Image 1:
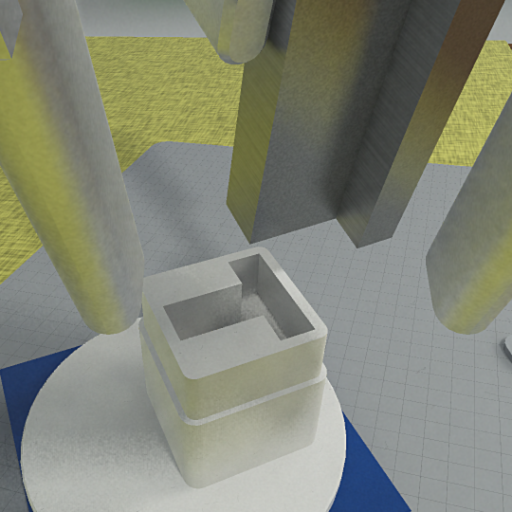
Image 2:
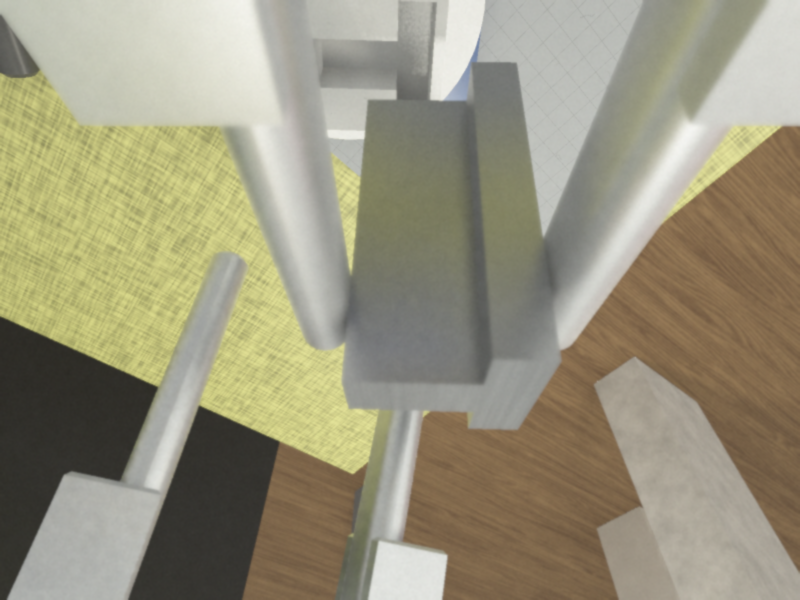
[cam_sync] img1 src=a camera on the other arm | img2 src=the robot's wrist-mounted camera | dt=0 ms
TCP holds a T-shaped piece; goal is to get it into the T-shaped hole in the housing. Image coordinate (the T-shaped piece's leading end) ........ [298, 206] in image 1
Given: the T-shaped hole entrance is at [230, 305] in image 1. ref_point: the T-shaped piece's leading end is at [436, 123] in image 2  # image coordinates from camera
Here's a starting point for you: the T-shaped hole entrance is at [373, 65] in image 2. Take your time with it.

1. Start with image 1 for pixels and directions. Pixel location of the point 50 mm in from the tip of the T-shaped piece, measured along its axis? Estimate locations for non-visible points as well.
[338, 60]

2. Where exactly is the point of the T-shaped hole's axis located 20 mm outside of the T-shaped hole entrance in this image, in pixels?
[231, 258]

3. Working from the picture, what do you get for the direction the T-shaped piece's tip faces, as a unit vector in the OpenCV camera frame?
[-0.11, 0.59, 0.80]

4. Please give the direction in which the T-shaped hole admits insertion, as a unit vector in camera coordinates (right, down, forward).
[-0.02, 0.75, 0.66]

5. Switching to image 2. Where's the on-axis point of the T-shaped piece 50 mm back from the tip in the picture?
[438, 258]

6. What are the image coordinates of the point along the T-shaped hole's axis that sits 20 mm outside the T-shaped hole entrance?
[370, 90]

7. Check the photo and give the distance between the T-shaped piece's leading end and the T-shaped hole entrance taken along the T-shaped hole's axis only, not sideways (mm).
36 mm

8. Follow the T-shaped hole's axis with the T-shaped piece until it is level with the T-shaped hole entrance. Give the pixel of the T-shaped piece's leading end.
[432, 75]

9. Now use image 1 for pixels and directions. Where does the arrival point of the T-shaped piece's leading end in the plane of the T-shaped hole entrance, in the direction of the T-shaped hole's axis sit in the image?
[289, 293]

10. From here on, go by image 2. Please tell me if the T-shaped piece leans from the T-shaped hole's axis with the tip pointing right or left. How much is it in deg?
right, 1°

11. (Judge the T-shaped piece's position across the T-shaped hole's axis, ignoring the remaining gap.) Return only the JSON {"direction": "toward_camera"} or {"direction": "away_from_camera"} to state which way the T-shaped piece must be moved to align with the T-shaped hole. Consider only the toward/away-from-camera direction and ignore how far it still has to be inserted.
{"direction": "toward_camera"}

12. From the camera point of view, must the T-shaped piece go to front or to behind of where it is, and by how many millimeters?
To front, 3 mm

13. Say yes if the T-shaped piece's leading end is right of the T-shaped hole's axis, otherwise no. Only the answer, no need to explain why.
yes

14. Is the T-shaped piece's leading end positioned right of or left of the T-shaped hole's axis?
right

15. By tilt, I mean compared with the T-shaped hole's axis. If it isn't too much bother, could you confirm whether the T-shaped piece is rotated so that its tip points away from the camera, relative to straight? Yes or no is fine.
No

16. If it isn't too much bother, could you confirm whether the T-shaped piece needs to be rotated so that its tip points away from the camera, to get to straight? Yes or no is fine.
Yes
